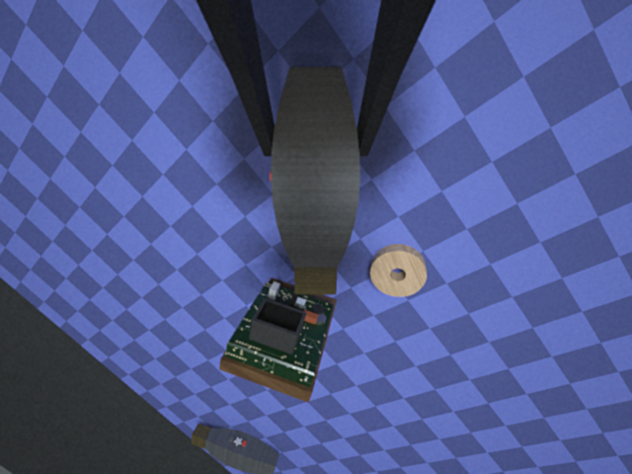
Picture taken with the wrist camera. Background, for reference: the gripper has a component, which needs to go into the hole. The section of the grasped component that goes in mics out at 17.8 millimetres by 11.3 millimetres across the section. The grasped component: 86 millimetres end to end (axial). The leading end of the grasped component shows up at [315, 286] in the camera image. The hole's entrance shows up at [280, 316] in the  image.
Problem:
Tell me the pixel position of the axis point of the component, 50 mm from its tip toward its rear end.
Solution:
[315, 179]

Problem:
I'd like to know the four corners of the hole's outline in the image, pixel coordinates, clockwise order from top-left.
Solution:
[266, 300], [303, 313], [295, 332], [255, 318]

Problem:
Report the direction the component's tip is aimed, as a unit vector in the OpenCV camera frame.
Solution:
[0.00, 0.86, 0.51]

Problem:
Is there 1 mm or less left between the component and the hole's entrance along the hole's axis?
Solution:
No

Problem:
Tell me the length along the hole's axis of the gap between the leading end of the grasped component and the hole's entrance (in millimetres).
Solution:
22 mm

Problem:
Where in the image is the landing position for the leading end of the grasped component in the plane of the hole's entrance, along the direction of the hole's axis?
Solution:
[305, 321]

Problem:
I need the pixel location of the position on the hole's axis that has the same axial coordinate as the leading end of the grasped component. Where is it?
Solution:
[288, 280]

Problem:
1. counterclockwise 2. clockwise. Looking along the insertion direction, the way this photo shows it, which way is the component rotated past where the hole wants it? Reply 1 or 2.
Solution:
1

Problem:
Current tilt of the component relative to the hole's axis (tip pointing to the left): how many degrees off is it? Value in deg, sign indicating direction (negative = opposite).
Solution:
-13

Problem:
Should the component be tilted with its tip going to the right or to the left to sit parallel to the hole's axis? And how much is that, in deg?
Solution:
Left, 13°
